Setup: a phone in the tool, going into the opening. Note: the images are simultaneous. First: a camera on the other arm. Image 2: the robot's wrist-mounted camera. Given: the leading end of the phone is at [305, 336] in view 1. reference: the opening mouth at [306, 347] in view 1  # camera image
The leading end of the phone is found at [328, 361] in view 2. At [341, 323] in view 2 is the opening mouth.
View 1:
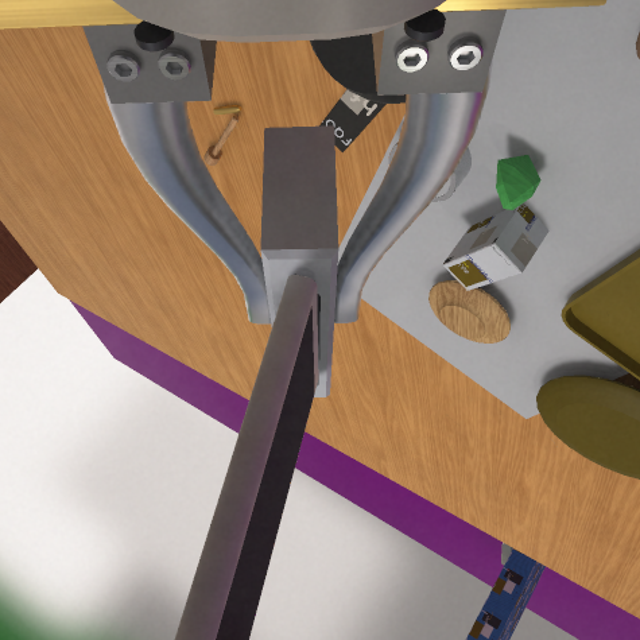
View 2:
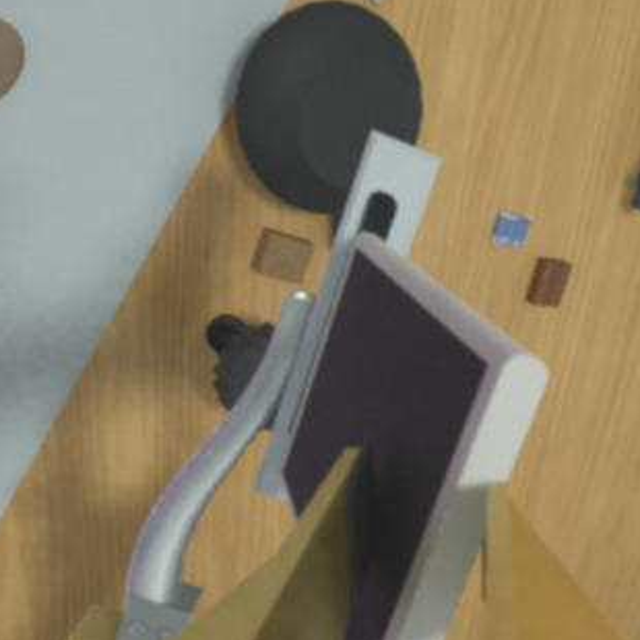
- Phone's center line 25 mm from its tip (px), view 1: [281, 420]
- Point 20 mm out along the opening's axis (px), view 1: [307, 412]
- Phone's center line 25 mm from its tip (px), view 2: [346, 392]
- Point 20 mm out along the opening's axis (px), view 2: [334, 337]
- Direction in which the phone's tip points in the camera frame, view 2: [-0.32, -0.38, 0.87]
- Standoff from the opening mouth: 1 mm
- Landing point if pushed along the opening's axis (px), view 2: [329, 360]
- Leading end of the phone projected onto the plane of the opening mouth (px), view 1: [305, 332]
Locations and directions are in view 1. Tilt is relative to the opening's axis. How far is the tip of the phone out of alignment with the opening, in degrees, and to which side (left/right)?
14.8 degrees, right
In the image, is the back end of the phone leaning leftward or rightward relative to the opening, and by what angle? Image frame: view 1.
Leftward, 14.8°
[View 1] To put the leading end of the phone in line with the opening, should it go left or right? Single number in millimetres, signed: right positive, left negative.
0
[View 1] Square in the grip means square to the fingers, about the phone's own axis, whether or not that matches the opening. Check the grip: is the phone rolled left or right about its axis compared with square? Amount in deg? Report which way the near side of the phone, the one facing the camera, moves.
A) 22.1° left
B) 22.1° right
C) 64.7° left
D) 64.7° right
B
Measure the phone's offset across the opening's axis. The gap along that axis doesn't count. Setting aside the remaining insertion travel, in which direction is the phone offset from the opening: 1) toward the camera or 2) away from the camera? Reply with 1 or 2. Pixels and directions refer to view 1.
1
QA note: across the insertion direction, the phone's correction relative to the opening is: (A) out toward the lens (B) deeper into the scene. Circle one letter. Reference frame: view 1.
B
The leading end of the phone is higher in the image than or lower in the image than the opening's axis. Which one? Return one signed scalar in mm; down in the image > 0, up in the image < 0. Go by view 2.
9
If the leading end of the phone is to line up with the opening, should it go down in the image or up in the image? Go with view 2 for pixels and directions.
Up
